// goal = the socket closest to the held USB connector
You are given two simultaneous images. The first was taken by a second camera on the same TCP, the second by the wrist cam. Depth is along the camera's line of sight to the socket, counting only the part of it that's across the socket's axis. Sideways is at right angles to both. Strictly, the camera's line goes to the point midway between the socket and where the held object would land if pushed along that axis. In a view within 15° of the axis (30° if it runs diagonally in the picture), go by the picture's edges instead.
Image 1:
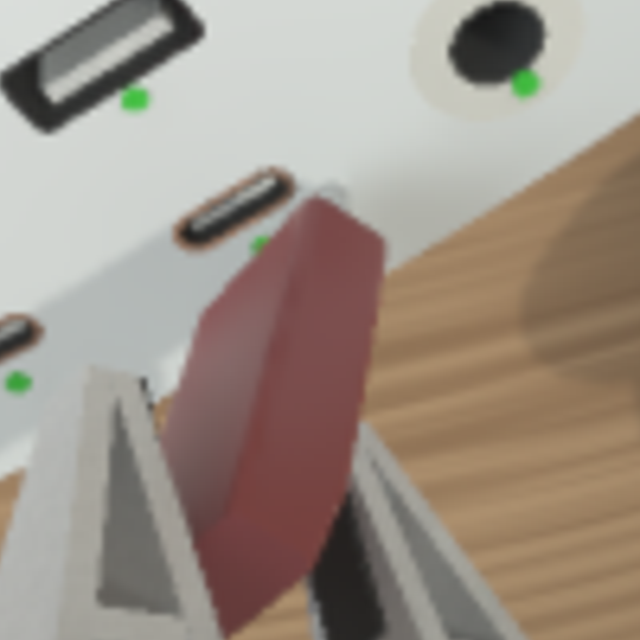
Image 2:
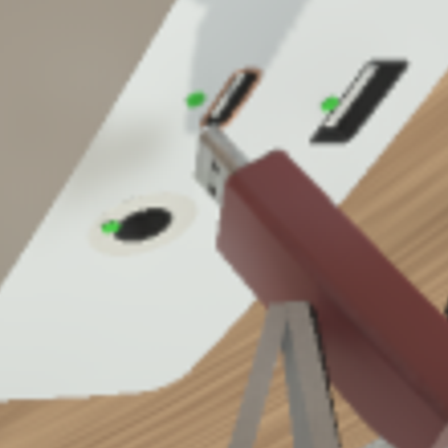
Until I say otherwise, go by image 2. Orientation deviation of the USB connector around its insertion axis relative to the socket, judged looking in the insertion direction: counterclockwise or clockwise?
counterclockwise
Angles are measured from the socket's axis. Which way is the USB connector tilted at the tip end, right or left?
Left
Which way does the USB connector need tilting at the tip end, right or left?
Right
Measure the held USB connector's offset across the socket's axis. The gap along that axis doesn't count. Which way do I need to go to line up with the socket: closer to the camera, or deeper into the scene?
Closer to the camera.
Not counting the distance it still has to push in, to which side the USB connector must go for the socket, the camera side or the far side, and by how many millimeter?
To the camera side, 1.9 mm.
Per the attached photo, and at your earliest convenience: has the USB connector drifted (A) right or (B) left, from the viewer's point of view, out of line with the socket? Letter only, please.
B
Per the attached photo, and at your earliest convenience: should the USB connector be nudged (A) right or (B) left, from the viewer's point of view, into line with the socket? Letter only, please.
A
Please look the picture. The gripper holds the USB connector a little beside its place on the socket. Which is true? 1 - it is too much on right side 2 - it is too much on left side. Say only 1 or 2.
2
